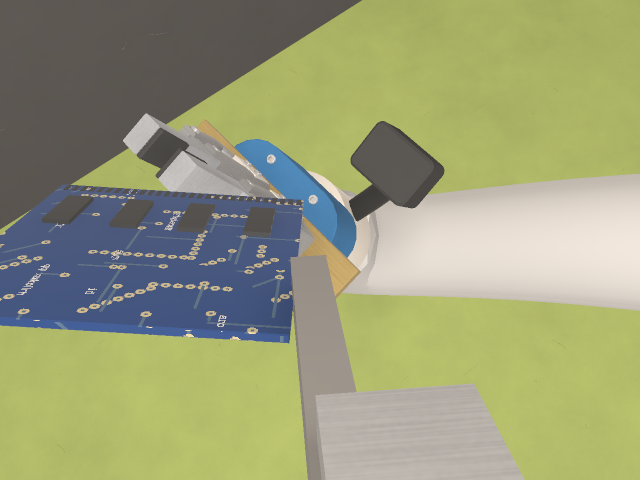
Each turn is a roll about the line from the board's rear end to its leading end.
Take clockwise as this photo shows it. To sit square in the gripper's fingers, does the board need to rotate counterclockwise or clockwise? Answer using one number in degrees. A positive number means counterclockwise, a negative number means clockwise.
5
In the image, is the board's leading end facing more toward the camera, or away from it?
away
